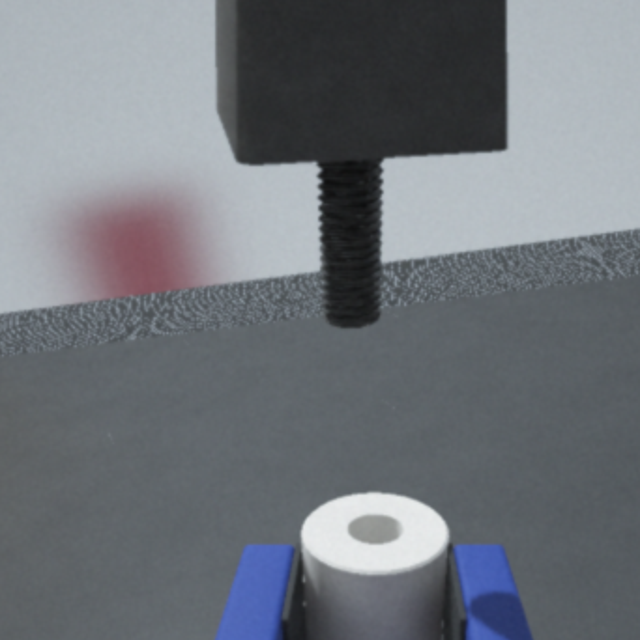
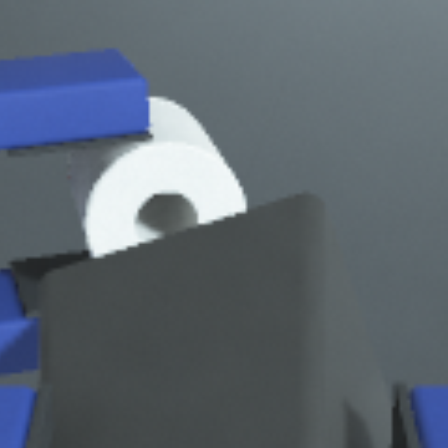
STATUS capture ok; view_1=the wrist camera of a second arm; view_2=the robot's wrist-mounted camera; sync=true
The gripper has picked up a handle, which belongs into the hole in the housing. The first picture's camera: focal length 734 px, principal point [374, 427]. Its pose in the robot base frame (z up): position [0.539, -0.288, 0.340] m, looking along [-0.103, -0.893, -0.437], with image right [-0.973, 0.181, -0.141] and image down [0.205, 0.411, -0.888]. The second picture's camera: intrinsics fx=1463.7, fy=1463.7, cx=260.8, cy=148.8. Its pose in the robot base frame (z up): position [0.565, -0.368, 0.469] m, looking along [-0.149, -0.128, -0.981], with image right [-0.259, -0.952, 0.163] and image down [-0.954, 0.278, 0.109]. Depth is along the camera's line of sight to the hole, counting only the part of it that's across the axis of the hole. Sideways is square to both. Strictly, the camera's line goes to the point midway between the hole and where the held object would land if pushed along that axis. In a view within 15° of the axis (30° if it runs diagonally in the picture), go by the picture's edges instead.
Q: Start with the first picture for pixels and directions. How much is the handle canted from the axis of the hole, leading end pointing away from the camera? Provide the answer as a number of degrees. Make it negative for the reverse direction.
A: 10.3
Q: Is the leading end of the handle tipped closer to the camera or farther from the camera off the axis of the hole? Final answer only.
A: Farther
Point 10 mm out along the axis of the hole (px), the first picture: [376, 468]
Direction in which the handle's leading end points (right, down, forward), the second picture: [-0.02, -0.27, 0.96]
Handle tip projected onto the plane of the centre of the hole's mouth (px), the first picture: [350, 521]
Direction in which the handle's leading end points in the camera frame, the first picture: [-0.01, 0.82, 0.57]
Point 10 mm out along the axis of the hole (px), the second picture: [178, 247]
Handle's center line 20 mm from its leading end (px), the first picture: [350, 159]
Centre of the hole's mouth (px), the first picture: [375, 528]
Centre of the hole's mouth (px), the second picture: [166, 222]
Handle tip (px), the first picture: [351, 316]
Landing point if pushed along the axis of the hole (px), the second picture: [180, 194]
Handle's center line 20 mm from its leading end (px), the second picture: [222, 349]
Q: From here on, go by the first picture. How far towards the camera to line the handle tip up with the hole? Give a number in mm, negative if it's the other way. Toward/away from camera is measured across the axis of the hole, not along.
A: 2.0
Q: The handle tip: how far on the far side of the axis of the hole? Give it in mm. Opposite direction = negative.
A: 2.0
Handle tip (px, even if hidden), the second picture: [222, 276]
